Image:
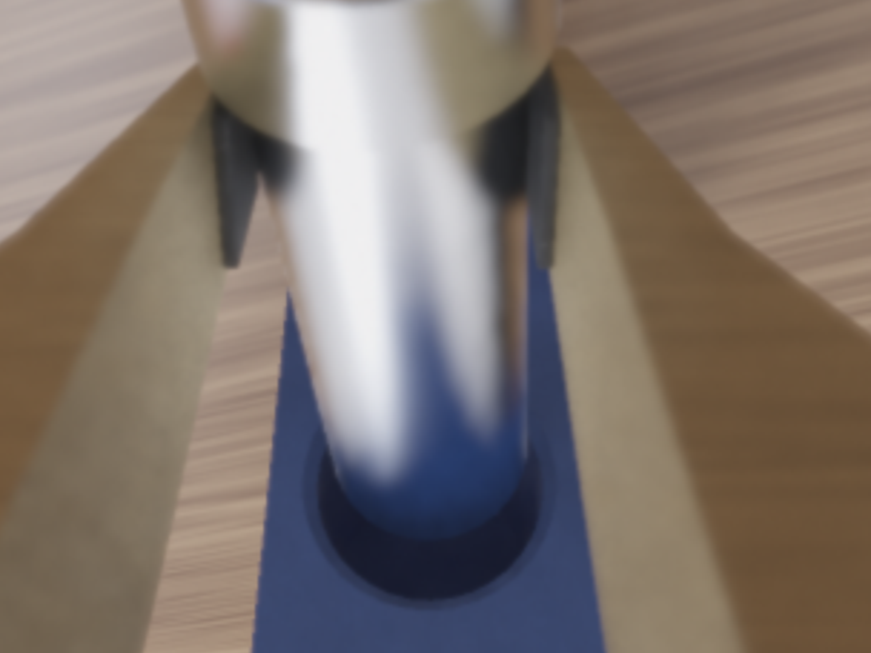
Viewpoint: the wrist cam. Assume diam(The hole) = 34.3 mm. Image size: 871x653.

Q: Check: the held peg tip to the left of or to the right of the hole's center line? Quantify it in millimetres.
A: Right, 0.4 mm
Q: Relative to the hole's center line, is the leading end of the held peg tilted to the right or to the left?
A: Right
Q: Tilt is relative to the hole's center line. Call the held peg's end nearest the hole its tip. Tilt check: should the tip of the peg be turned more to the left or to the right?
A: left
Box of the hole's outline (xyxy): [316, 374, 543, 594]
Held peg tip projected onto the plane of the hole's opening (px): (430, 457)
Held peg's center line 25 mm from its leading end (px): (419, 360)
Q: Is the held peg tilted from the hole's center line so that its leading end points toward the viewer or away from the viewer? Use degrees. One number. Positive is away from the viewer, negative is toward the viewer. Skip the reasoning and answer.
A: 0
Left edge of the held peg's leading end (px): (347, 453)
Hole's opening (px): (429, 476)
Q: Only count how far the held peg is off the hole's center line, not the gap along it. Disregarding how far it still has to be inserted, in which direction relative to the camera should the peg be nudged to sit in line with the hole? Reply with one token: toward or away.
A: toward
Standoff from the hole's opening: 3.3 mm
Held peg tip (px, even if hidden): (430, 447)
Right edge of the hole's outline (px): (542, 470)
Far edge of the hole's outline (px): (424, 373)
